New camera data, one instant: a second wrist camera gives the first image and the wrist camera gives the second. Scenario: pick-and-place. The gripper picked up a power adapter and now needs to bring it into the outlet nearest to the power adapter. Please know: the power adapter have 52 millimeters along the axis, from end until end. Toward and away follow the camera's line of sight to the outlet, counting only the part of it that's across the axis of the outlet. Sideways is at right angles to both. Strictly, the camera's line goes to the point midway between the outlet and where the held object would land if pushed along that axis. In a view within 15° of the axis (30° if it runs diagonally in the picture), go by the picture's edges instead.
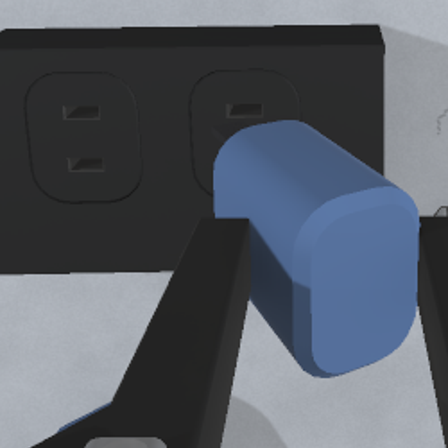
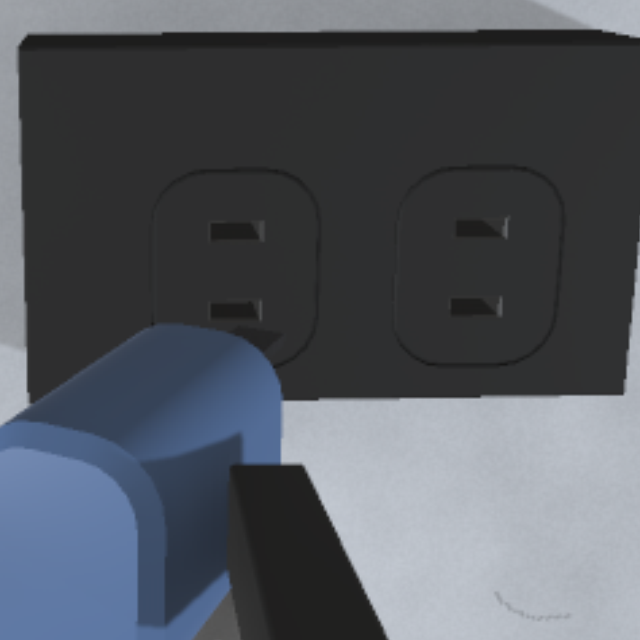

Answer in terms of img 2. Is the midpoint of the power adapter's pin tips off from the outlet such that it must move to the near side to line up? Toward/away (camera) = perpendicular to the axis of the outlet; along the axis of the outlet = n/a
yes
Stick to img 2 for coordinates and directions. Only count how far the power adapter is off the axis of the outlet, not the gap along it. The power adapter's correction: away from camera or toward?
Toward the camera.
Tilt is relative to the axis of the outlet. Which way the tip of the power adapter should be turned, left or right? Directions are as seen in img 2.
It should be turned to the left.
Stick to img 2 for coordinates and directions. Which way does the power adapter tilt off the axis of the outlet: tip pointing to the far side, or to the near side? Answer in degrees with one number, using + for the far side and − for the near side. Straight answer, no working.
11
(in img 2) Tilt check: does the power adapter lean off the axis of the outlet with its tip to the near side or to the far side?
far side
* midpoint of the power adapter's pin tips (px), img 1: (227, 157)
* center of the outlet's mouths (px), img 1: (246, 136)
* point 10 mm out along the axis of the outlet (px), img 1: (240, 152)
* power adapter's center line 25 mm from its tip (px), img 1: (281, 208)
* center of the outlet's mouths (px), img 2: (235, 271)
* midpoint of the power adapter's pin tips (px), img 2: (260, 380)
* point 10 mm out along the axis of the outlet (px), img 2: (243, 292)
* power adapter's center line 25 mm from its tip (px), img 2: (181, 456)
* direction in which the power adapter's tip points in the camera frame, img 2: [0.45, -0.19, 0.87]
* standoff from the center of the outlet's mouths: 27.9 mm
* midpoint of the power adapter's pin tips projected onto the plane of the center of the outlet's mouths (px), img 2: (236, 310)
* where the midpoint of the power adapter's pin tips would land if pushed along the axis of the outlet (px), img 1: (244, 110)
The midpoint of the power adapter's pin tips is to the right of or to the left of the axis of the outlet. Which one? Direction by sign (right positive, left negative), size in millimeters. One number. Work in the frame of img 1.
-2.2
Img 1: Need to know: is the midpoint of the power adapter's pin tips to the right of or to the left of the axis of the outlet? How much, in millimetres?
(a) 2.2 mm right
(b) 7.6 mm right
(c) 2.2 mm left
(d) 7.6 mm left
c
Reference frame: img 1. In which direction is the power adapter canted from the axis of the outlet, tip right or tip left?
left
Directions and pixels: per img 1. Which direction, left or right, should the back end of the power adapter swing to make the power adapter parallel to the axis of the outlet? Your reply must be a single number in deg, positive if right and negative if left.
-27
